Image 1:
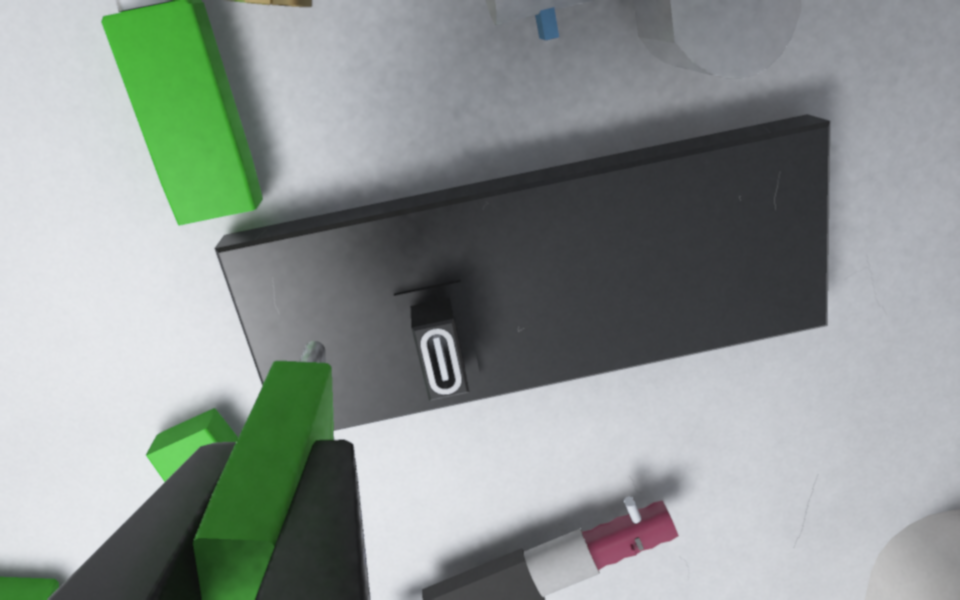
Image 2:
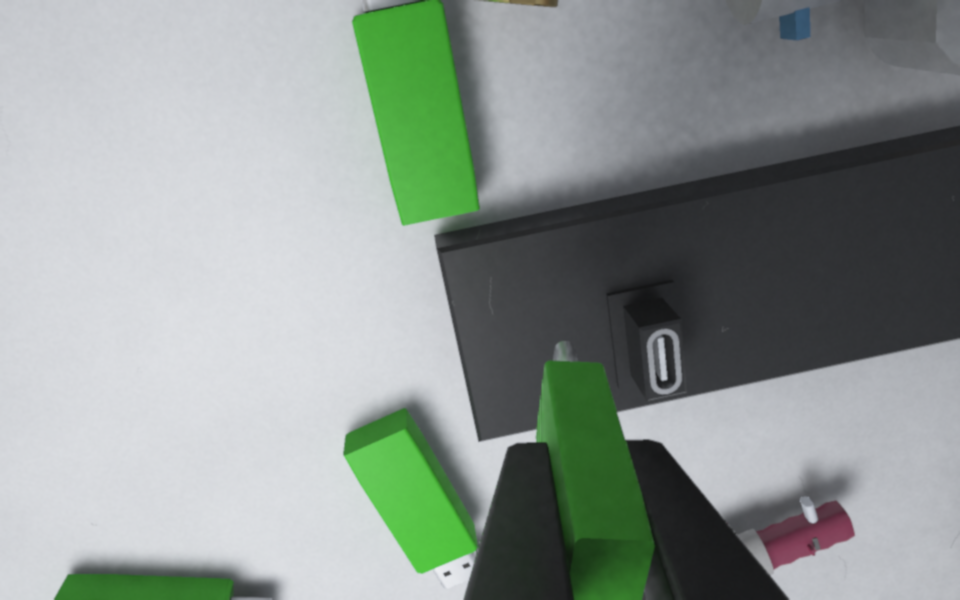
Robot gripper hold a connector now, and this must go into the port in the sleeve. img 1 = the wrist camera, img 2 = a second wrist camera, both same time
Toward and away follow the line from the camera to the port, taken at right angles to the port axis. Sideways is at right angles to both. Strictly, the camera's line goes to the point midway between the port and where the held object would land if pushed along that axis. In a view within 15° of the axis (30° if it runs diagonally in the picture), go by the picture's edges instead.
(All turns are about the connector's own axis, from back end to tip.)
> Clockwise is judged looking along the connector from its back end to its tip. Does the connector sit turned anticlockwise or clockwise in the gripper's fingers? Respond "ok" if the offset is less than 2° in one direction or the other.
clockwise
